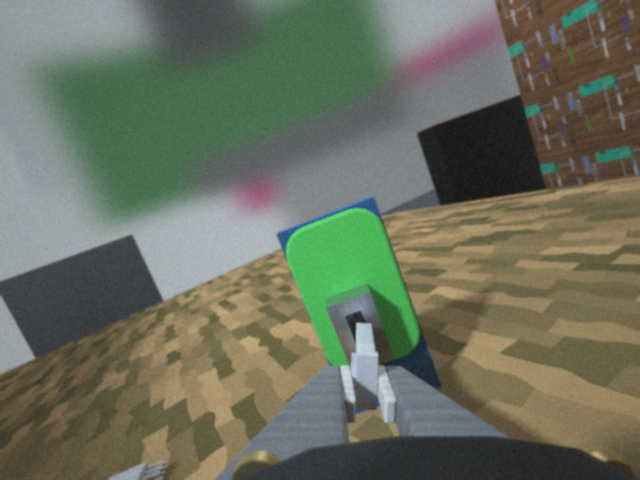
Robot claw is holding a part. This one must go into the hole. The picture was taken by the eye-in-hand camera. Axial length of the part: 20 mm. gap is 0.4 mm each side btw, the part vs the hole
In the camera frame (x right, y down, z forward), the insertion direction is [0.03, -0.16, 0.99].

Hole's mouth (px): (360, 333)
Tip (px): (363, 343)
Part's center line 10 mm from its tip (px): (364, 361)
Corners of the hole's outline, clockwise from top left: (344, 315), (361, 310), (376, 349), (360, 355)
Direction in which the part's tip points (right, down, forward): [0.09, -0.19, 0.98]
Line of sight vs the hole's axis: 25°
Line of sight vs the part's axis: 28°
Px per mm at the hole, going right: 3.3
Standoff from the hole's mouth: 2.3 mm
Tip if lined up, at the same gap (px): (361, 336)
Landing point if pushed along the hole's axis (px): (362, 339)

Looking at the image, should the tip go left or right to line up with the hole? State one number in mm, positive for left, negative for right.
0.2

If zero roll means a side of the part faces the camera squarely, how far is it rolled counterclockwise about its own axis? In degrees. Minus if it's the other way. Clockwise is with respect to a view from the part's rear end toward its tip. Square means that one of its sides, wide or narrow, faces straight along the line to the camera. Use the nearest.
-6

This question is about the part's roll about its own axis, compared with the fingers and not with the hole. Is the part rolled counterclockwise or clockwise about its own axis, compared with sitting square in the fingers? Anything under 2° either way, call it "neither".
neither

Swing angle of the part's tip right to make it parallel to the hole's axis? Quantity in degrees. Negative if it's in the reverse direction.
-4

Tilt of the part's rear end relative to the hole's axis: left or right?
Left

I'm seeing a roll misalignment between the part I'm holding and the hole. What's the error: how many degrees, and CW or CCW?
21° CW

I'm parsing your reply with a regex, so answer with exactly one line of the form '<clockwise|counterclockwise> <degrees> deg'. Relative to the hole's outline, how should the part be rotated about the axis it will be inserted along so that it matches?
counterclockwise 21 deg

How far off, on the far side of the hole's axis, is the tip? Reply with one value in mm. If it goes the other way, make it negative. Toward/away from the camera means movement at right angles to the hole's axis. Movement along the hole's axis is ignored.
2.2

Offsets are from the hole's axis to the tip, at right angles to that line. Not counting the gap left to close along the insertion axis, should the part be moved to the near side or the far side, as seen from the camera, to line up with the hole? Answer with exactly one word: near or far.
near
